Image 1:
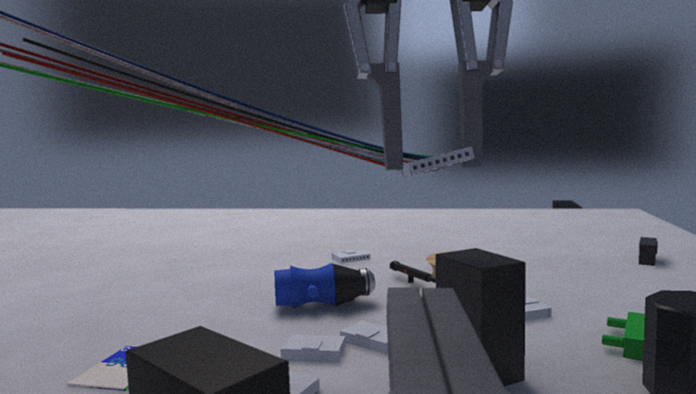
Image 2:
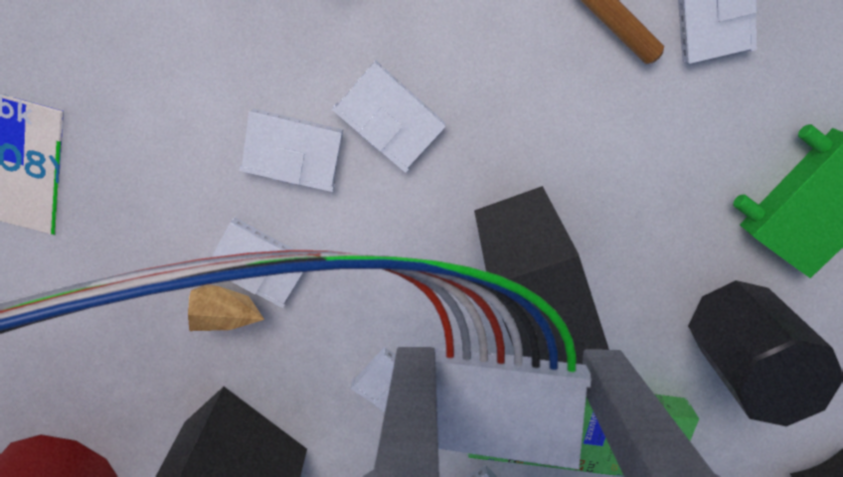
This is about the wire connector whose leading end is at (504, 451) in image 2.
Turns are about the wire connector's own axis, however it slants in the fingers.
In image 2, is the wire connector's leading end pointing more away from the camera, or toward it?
away
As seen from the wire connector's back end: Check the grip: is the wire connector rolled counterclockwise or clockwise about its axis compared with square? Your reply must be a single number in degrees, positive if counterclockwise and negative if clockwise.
-12
